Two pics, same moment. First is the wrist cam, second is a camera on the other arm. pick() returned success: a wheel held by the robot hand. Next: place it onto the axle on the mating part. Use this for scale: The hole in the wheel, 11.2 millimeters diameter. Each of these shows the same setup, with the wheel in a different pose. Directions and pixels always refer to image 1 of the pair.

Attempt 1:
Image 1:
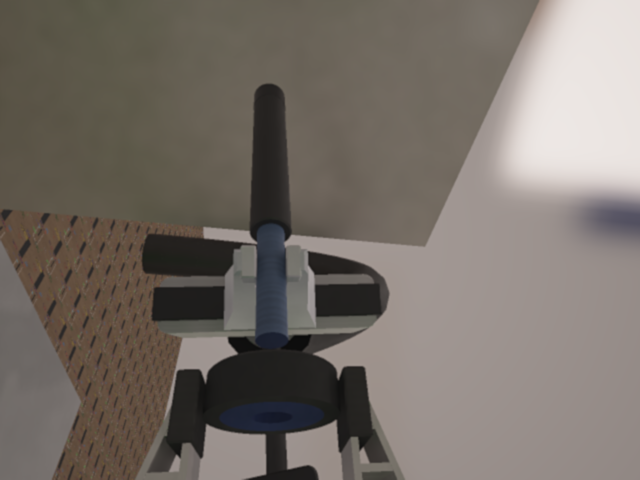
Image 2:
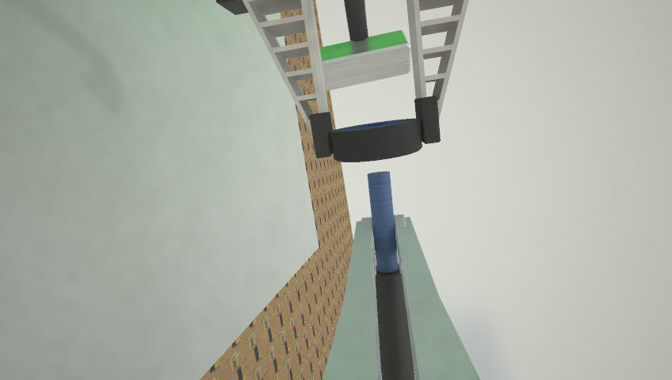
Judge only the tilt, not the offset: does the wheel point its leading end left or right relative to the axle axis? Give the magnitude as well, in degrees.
1.4° right

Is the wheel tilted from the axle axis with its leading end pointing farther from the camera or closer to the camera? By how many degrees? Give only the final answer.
4.9° closer

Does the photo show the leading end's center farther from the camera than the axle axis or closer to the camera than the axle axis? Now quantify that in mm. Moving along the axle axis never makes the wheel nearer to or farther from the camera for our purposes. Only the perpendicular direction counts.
4.0 mm farther

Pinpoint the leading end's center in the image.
(273, 374)

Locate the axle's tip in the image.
(271, 340)

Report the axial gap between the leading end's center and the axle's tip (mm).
8.6

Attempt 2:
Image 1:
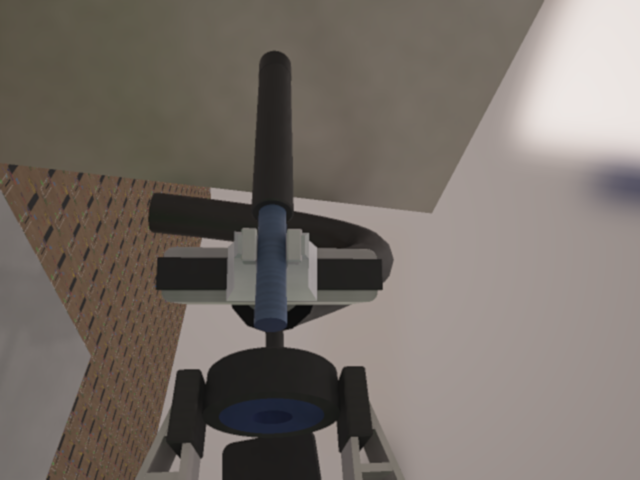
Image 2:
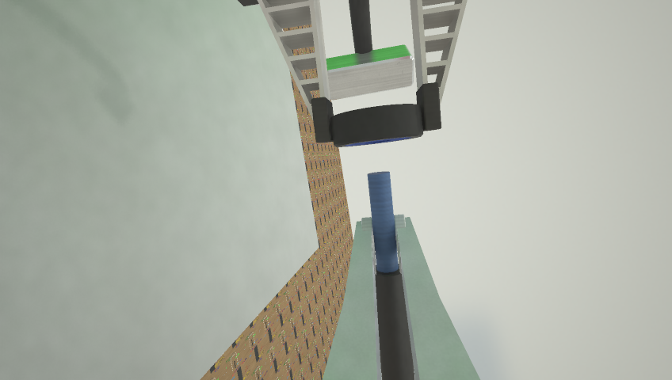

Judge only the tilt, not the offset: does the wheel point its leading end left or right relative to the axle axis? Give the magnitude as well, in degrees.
0.6° right

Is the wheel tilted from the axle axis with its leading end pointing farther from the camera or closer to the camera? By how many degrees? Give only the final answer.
3.6° farther

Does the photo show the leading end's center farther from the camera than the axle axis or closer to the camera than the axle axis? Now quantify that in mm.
4.4 mm farther

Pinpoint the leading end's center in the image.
(273, 374)

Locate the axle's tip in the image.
(270, 325)

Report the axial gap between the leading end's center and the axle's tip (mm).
13.5

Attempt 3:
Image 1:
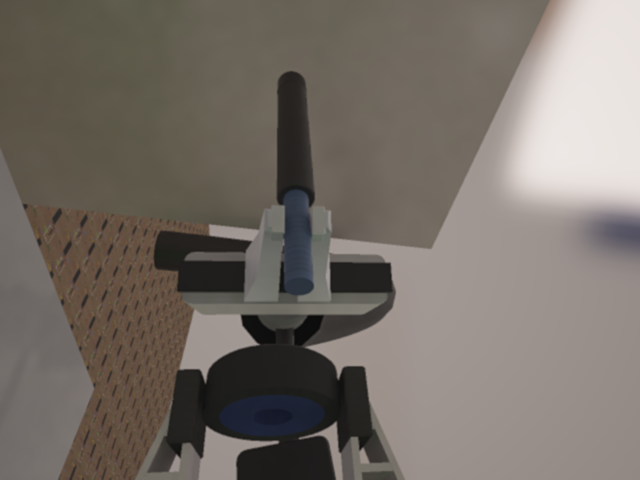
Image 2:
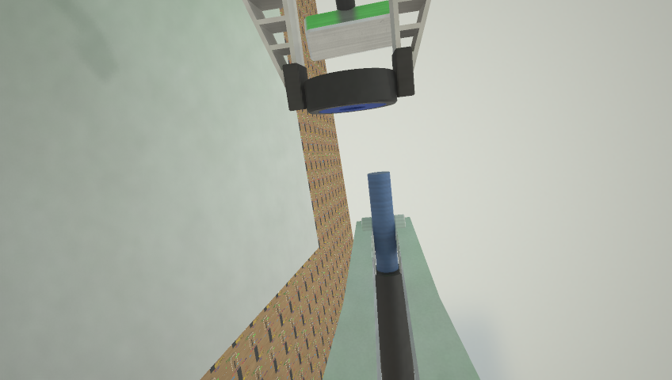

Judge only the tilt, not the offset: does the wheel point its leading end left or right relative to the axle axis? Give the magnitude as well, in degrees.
0.0°

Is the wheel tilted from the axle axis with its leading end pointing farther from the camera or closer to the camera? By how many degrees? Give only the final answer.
0.2° farther

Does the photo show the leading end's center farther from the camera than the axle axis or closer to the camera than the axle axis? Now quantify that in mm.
4.5 mm farther

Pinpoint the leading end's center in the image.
(273, 375)

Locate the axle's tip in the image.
(299, 286)

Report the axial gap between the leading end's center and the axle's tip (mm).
28.4

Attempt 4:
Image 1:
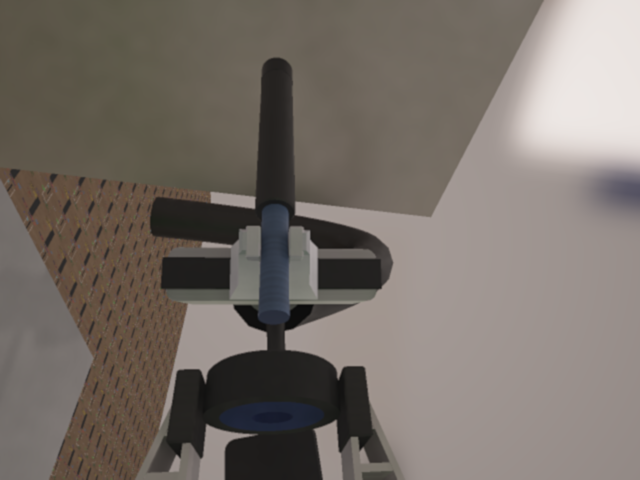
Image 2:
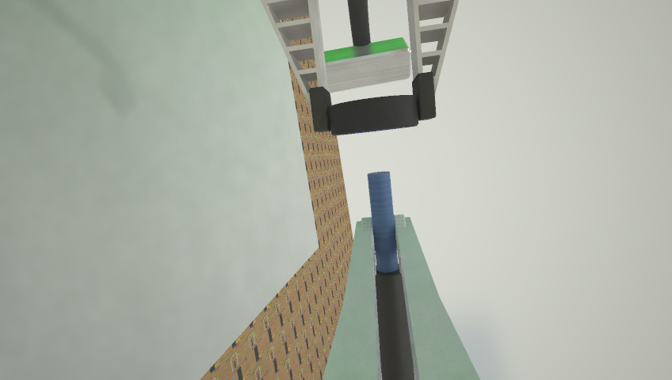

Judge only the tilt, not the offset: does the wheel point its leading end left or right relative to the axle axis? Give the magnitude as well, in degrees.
0.0°

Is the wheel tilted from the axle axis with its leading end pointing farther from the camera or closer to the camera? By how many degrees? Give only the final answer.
0.0°

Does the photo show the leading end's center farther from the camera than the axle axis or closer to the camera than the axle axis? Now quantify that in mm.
0.0 mm

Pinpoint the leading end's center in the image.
(273, 374)

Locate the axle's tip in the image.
(273, 317)

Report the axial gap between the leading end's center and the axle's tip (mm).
18.2
